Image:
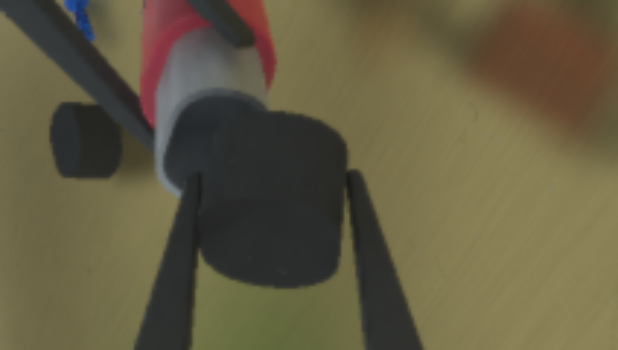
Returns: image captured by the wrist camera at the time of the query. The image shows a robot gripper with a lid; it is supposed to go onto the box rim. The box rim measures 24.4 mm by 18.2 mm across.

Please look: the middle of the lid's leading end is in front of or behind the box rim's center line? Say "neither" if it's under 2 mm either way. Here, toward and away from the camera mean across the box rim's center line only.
neither
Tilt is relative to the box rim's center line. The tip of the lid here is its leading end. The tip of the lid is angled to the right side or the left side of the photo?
It is angled to the right side.
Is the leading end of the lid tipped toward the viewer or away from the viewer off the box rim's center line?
Toward
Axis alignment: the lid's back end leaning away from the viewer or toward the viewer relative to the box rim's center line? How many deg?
Away, 20 degrees
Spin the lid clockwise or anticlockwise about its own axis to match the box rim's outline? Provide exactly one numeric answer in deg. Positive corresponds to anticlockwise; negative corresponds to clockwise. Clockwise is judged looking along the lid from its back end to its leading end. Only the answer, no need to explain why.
-20
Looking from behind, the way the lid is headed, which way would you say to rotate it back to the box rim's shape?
Clockwise.
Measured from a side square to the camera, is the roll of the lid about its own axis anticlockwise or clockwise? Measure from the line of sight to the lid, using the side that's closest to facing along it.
Anticlockwise
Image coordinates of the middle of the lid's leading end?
(280, 161)
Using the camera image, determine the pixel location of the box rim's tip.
(214, 148)
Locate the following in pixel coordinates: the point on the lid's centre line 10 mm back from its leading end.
(273, 211)
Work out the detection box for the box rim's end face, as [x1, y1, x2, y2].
[156, 88, 273, 204]
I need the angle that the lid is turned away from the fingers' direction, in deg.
18 degrees
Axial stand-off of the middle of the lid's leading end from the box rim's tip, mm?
7 mm
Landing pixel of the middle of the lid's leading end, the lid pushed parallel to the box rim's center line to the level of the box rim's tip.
(275, 137)
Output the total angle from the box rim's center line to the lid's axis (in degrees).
25 degrees
